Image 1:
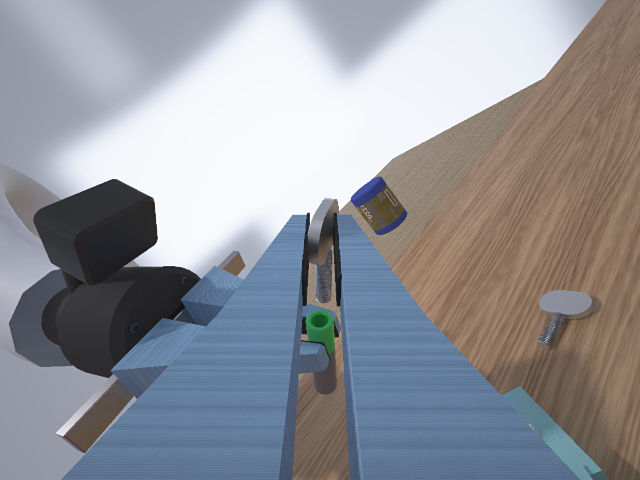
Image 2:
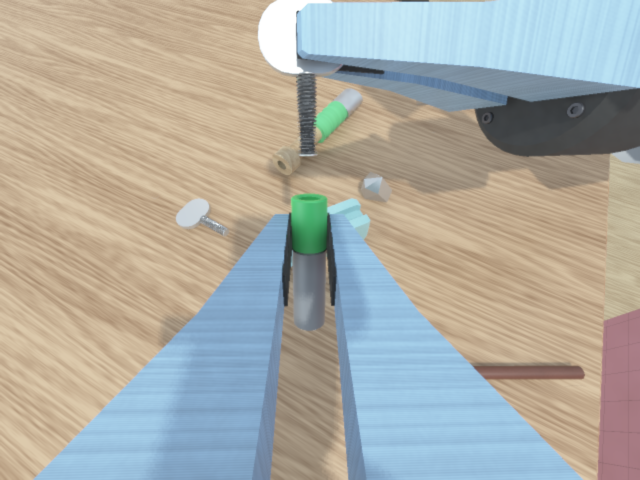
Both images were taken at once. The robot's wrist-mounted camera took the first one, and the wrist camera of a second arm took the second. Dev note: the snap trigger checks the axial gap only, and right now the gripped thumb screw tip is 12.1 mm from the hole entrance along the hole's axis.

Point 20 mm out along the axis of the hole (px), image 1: (315, 281)
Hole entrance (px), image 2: (309, 197)
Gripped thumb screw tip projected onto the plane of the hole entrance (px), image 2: (307, 195)
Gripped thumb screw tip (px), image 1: (323, 298)
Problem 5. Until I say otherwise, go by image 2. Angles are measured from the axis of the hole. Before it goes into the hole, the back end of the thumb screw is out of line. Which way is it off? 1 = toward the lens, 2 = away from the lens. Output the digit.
2
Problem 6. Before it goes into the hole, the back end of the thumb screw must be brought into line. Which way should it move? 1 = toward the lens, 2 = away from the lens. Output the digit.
1
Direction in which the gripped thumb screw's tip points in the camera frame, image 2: [0.01, 0.95, 0.30]
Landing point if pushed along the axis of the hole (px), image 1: (325, 319)
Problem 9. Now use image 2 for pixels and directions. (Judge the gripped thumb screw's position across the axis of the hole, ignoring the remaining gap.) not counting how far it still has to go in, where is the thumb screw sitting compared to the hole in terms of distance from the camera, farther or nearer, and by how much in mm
farther, 2.3 mm
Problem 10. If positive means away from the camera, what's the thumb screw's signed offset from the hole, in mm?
+2.3 mm
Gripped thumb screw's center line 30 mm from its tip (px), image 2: (305, 39)
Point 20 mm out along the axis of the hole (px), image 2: (309, 127)
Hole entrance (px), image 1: (319, 319)
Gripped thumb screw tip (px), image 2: (307, 155)
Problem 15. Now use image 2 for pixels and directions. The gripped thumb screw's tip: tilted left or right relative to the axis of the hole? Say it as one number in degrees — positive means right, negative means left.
1
